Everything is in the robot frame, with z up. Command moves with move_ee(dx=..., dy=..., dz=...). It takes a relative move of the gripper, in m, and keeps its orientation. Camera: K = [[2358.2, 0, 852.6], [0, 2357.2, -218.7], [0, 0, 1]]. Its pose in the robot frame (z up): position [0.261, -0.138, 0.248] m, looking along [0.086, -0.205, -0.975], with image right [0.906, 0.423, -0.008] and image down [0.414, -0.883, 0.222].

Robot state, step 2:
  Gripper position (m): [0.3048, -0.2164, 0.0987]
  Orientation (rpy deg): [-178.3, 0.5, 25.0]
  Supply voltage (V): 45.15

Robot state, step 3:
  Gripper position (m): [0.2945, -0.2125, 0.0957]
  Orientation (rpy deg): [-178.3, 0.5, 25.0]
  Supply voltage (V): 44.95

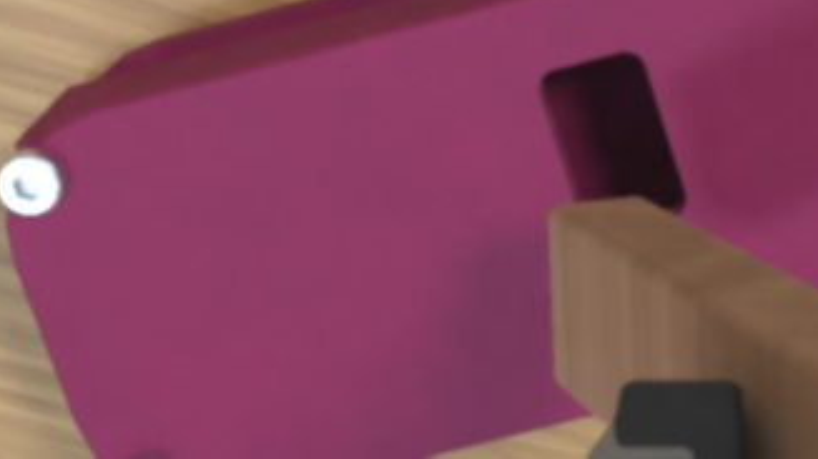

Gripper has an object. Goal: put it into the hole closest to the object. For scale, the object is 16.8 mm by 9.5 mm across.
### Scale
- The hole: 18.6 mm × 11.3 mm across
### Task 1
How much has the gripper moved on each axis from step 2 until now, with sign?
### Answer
[-0.0103, 0.0039, -0.0030]
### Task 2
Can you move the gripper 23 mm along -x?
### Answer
move_ee(dx=-0.0230, dy=0.0000, dz=0.0000)
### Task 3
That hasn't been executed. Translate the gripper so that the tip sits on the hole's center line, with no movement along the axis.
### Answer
move_ee(dx=-0.0035, dy=0.0046, dz=0.0000)
